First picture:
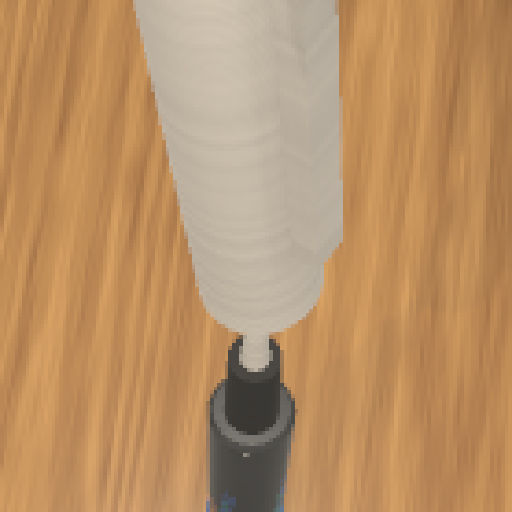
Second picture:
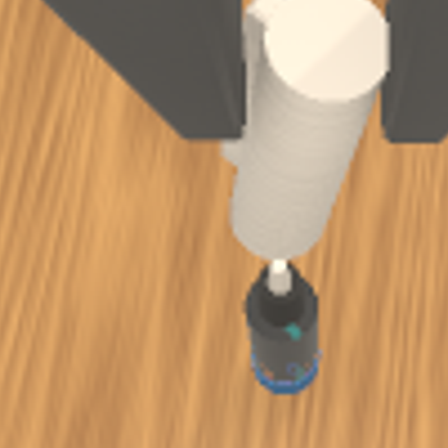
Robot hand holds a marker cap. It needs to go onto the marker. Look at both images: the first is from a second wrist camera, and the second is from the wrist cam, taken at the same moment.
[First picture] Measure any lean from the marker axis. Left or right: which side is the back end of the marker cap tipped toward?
Left

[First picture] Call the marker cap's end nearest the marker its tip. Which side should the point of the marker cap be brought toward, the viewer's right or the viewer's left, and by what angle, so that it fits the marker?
The viewer's left, 7°

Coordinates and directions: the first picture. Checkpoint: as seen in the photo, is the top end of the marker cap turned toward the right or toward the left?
left

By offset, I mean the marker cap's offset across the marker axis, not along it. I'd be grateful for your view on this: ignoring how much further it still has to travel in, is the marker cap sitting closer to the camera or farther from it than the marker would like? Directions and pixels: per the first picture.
closer

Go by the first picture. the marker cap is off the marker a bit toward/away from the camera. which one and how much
toward, 2.8 mm

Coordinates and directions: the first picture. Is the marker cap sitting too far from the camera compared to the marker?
No
